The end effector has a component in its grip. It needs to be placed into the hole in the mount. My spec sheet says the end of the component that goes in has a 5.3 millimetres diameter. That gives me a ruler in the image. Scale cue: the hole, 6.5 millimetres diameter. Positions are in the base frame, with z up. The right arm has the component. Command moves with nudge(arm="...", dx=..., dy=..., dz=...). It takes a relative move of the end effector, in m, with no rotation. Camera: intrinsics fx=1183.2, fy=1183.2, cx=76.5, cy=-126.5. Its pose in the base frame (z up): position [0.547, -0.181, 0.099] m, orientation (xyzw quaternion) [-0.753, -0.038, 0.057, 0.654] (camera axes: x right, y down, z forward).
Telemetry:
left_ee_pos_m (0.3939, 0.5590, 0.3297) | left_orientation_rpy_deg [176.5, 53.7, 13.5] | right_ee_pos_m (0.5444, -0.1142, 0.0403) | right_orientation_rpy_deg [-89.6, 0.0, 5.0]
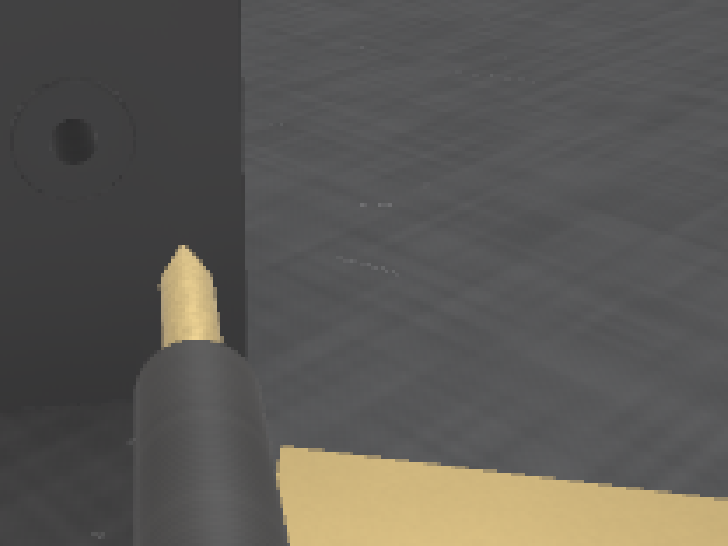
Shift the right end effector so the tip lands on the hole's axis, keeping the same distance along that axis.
nudge(arm="right", dx=-0.0085, dy=-0.0018, dz=-0.0021)
